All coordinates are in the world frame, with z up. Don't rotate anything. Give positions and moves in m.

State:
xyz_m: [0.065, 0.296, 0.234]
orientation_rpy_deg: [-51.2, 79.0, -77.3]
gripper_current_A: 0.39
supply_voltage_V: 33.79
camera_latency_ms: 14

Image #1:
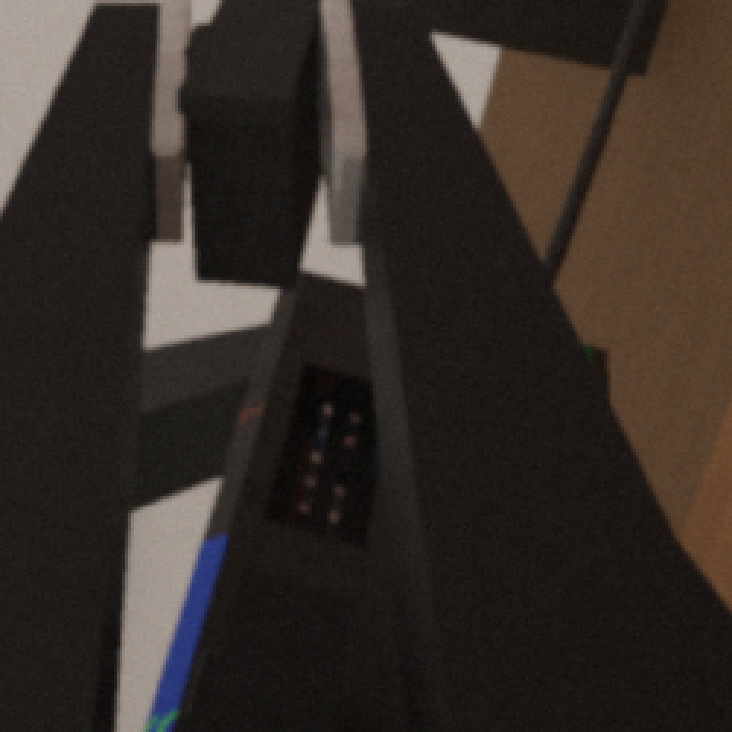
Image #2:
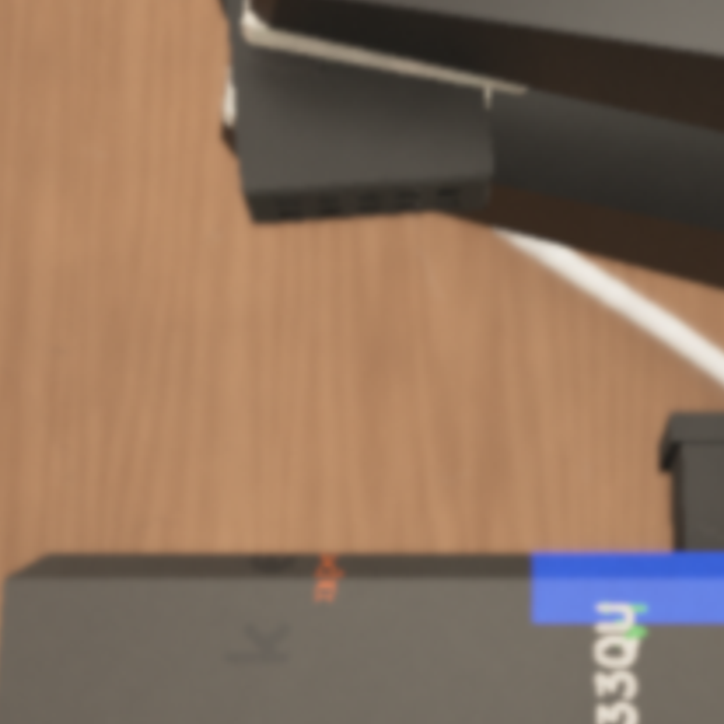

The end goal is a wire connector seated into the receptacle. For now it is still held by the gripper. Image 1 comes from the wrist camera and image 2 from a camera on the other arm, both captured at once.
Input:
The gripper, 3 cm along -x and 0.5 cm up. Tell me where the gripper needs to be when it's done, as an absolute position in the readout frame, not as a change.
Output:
[0.035, 0.296, 0.239]
